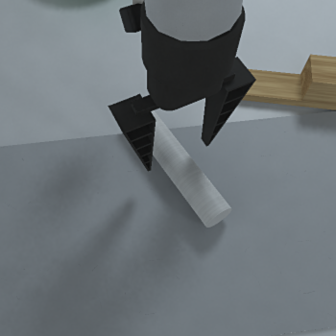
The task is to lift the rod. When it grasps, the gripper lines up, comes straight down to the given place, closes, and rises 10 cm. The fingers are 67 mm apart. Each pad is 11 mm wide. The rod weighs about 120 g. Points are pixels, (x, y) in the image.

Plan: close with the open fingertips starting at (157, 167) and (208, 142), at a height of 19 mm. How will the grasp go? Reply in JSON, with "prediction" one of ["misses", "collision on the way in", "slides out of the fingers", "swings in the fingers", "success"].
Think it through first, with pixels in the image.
Way in: clear.
The fingers overlap it by 13 mm from their tips.
Width at the pads: 30 mm
Once gripped, the pads press on it about 10° from head-on.
Weight: about 120 g
Center of mass: (175, 160), 1 mm horizontally from the middle of where it's gripped
The pads can hold that.
Answer: {"prediction": "success"}
